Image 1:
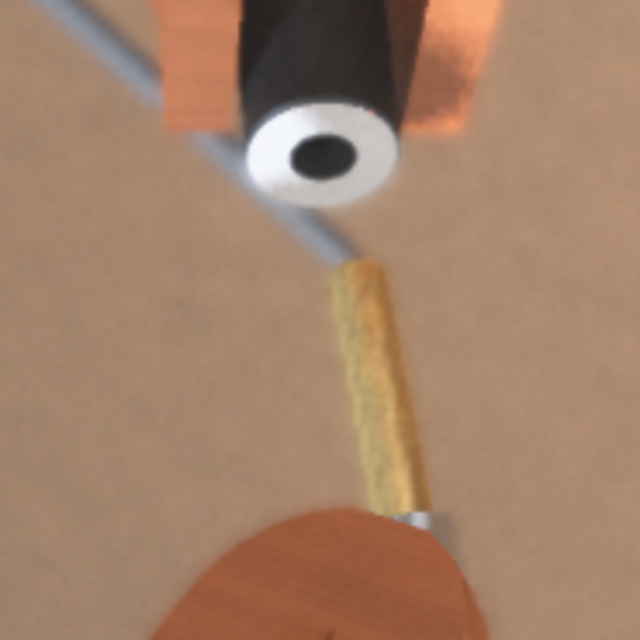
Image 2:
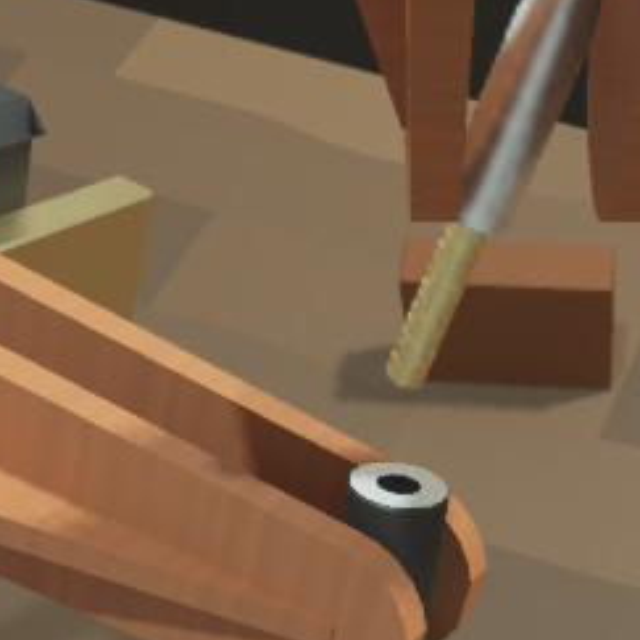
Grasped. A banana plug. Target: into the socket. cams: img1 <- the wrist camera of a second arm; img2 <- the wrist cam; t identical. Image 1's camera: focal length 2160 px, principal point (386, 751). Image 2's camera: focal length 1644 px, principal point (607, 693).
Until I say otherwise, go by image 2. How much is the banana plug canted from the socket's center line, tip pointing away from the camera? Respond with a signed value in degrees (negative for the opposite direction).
-1
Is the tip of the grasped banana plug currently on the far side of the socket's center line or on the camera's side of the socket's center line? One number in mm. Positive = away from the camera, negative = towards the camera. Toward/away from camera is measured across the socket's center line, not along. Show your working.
Image 2: tip at (401, 381), socket at (398, 484)
Image 1: tip at (355, 267), socket at (322, 157)
Let g be the gap along the axis, d the offset away from image 2's camera, and s the offset to the right in image 2
s ≈ -1.0 mm
In image 2 it looks 10.2 mm out along the axis: 0.9 g + 0.44 d = 10.2
In image 1 it looks 1.4 mm across the axis (right is positive): 0.97 d + 0.25 s = 1.4
Solving: g = 10.5 mm, d = 1.7 mm
Final answer: 1.7
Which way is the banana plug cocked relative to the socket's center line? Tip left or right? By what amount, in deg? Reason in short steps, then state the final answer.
Tip at (401, 381)
30 mm back along its center line: (523, 98)
If it were straight, that would be at (441, 73)
The difference has a component of 84.4 px right
At about 11.04 px/mm, that's 84.4 / 11.04 = 7.6 mm
Its rear end leans asin(7.6 / 30) = 15° that way, so its tip points left
Final answer: Left, 15°
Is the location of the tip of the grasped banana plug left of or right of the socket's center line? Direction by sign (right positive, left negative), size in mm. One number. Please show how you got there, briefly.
Tip at (401, 381), socket at (398, 484)
Gap along the axis ≈ 10.5 mm
Pushed straight in, it lands at (389, 476)
Its miss has a component of 10.1 px left
Scale that way ≈ 9.78 px/mm
Offset = 10.1 / 9.78 = 1.0 mm
Final answer: -1.0
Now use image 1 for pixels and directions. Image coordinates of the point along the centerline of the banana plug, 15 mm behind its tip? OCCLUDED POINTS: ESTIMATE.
(397, 487)
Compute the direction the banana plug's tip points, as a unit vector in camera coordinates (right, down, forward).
[-0.18, -0.96, 0.21]
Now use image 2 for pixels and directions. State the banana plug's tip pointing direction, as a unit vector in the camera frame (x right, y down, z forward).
[-0.43, 0.78, 0.45]
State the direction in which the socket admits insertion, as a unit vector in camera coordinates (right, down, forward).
[-0.19, 0.83, 0.53]
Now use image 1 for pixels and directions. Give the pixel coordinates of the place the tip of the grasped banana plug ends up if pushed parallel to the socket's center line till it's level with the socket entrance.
(342, 140)
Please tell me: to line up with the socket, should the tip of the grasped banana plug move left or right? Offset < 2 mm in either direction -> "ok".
ok
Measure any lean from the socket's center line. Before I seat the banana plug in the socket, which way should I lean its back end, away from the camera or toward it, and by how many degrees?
Toward the camera, by 14 degrees.
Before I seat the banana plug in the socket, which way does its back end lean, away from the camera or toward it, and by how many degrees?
Away from the camera, by 14 degrees.
